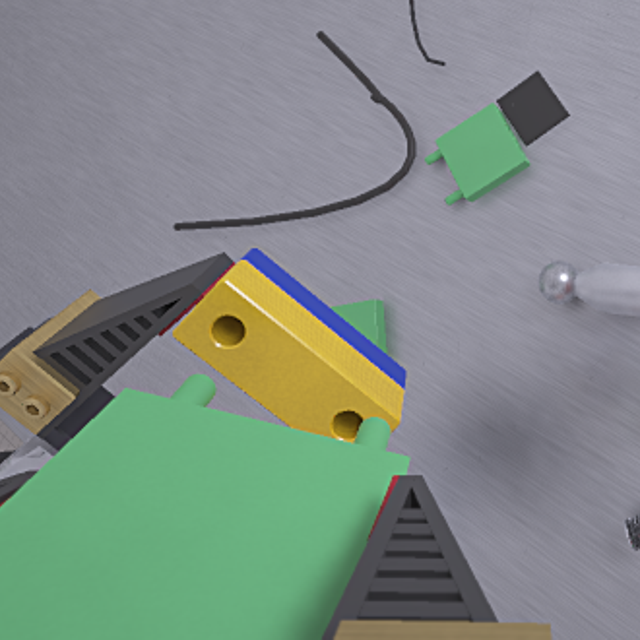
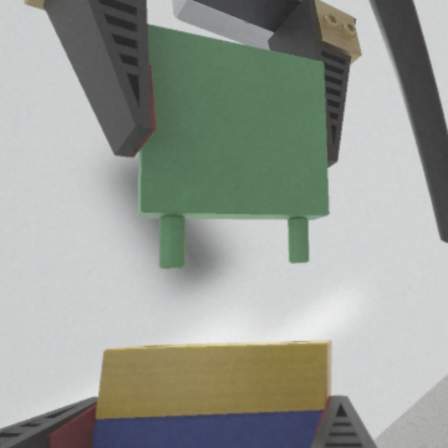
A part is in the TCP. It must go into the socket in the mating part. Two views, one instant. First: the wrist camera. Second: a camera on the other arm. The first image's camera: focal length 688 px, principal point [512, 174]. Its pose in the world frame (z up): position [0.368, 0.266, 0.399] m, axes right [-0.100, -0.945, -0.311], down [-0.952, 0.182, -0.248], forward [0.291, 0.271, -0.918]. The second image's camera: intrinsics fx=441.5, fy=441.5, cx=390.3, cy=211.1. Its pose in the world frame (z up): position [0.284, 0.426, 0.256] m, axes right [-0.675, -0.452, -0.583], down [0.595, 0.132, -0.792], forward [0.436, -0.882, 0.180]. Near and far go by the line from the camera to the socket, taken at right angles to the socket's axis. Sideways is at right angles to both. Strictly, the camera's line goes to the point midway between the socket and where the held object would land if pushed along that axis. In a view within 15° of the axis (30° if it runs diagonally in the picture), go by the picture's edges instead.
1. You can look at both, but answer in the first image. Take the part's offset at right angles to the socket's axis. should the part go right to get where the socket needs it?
no
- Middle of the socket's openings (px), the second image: [227, 343]
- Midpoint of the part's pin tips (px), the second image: [240, 265]
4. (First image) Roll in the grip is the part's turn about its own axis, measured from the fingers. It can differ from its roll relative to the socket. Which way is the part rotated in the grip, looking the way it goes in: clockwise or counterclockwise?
clockwise
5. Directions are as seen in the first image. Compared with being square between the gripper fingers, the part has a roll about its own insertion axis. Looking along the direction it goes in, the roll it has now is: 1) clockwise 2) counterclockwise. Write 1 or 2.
1
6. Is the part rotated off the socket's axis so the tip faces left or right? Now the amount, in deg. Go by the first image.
Right, 4 deg
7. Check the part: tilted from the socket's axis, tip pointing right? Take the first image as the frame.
Yes
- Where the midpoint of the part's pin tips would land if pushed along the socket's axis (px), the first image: [309, 361]
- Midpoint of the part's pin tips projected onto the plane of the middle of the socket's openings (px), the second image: [236, 342]
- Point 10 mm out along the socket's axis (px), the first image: [277, 404]
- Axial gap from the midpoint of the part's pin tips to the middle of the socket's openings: 19.1 mm
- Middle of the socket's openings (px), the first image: [289, 380]
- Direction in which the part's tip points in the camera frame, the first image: [0.01, -0.23, 0.97]
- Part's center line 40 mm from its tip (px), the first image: [184, 589]
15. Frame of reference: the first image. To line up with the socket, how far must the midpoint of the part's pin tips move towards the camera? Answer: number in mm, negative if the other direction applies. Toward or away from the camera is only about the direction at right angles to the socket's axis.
-5.5
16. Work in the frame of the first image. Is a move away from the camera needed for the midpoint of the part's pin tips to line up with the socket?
Yes
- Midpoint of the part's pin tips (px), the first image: [289, 407]
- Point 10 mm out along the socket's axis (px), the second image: [229, 300]
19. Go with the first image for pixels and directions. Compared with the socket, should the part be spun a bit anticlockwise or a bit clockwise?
clockwise
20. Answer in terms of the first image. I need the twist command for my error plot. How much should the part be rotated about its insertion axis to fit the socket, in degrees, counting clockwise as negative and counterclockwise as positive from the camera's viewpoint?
-28°
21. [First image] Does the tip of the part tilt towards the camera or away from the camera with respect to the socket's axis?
Towards
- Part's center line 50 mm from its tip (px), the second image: [238, 81]
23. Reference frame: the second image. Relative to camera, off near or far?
Far
